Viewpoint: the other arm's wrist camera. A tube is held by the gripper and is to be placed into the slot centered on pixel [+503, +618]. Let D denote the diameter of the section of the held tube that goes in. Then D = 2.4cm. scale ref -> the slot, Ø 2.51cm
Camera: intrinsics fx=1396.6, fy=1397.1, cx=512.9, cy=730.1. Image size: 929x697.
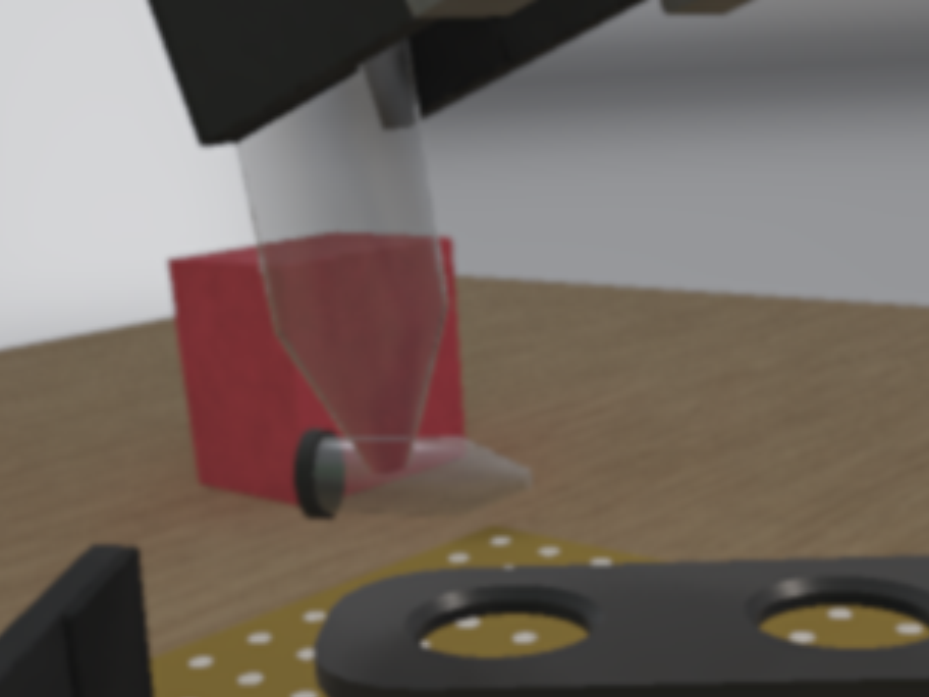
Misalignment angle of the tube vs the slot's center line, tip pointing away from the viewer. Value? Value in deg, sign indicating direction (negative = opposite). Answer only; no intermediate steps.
5

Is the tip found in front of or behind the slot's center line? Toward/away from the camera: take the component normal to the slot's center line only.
behind

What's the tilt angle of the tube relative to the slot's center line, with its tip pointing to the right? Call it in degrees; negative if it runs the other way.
5

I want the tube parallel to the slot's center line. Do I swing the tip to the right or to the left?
left
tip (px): (389, 466)
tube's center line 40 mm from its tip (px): (335, 175)
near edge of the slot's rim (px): (509, 651)
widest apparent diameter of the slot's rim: 174 px
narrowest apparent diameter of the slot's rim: 62 px
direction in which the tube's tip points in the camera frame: [0.13, 0.85, 0.50]
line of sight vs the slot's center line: 69 degrees
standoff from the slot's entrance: 20 mm
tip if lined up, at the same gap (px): (496, 481)
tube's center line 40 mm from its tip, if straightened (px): (363, 170)
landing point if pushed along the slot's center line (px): (400, 597)
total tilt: 7 degrees
